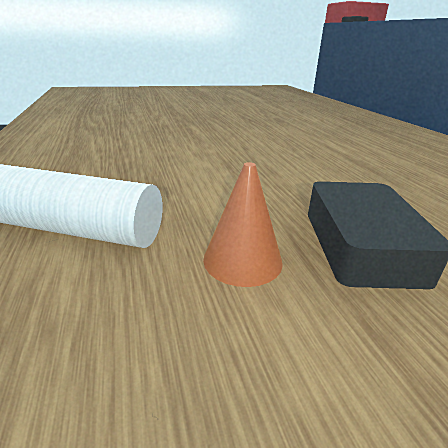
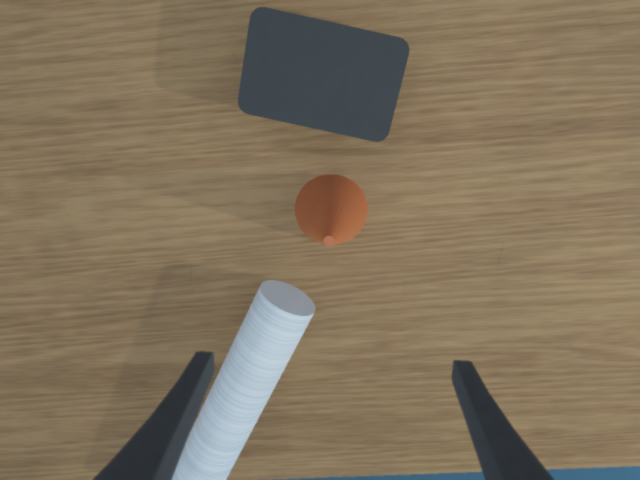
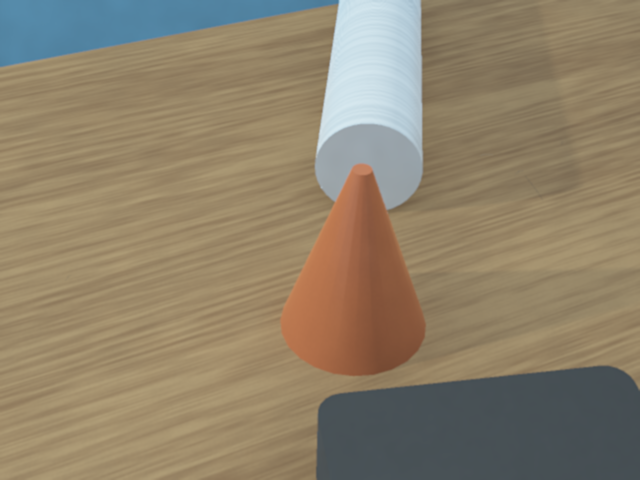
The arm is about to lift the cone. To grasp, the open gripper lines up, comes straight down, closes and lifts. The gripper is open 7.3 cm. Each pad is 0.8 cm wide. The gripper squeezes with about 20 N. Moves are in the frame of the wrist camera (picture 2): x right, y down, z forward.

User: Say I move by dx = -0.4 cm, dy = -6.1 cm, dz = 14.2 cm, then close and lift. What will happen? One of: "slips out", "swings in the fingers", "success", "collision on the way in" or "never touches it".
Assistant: never touches it
